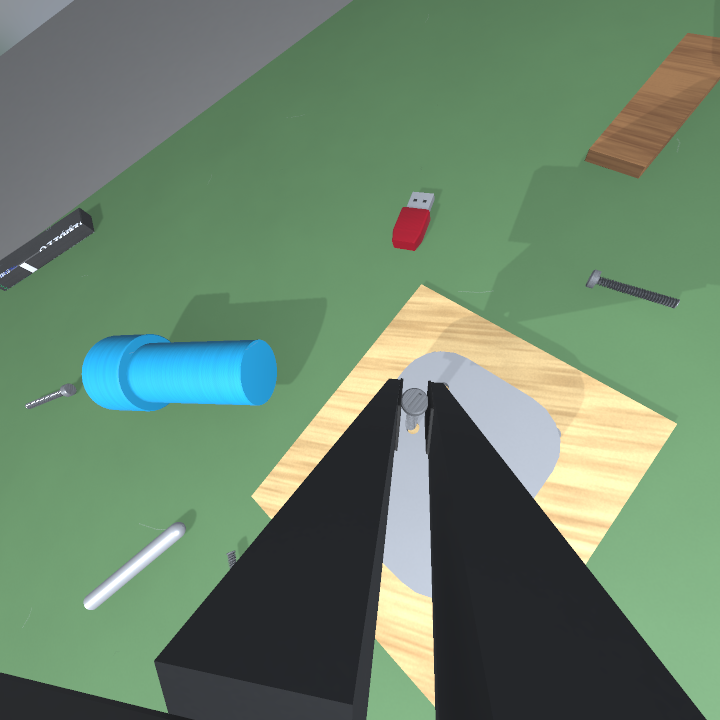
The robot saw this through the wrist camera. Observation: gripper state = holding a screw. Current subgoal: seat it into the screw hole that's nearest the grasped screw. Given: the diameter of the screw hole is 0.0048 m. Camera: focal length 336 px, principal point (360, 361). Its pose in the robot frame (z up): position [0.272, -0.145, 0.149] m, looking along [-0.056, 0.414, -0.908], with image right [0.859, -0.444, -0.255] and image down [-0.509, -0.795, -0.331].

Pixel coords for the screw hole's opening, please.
(412, 427)

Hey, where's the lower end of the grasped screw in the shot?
(410, 425)

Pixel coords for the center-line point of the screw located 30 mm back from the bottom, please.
(414, 402)

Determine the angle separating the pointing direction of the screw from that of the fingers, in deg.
42 degrees

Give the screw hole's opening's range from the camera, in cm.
12.7 cm

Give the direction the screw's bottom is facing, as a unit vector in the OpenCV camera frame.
[0.10, 0.39, 0.92]

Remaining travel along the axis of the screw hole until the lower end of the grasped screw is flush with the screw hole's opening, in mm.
Unclear from nearly end-on: about 0 to 11 mm. A look from the side would settle it.

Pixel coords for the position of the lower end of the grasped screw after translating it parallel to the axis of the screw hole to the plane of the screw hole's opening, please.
(411, 425)

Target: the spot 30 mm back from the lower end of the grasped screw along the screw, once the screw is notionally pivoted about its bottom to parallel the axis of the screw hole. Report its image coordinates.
(398, 408)

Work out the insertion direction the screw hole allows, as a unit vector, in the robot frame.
[0.00, 0.00, -1.00]

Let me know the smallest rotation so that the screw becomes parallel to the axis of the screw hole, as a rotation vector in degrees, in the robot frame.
[-2, -9, 0]

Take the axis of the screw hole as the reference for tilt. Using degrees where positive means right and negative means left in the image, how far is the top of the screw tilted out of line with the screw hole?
9°

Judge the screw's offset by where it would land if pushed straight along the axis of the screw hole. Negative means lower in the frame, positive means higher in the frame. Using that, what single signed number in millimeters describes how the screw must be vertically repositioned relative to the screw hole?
-1 mm

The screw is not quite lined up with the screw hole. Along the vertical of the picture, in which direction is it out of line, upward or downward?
Upward

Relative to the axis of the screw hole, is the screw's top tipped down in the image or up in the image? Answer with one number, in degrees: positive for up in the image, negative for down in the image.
+3

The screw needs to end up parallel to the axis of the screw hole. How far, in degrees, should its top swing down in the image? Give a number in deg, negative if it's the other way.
+3
